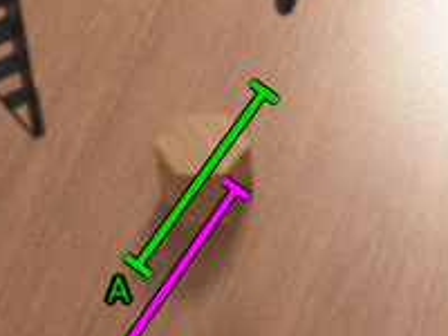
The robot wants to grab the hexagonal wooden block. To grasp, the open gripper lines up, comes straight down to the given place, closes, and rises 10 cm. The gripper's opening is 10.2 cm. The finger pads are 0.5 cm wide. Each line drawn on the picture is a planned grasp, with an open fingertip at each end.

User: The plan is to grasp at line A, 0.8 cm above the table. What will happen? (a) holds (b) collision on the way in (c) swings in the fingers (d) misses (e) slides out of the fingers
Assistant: a
